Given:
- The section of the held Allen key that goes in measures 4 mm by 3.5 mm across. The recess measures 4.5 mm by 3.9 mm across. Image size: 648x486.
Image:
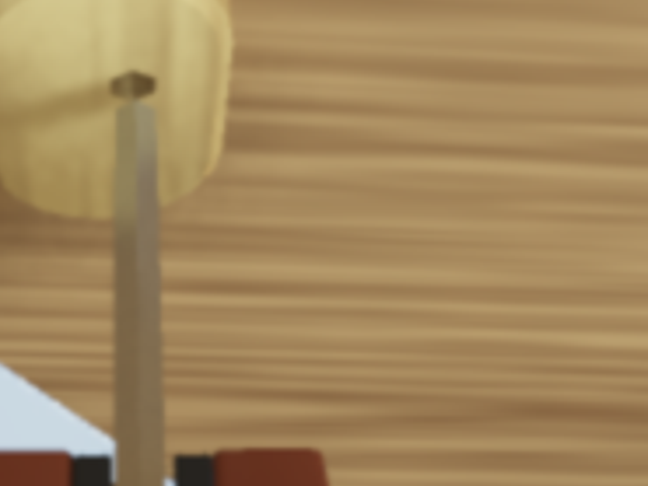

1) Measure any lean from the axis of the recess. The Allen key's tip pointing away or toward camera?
away

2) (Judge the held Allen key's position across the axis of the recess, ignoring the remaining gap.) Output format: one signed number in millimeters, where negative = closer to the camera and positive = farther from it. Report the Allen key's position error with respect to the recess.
-1

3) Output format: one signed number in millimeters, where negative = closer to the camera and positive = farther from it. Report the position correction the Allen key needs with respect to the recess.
1

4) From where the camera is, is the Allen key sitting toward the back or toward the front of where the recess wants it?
front
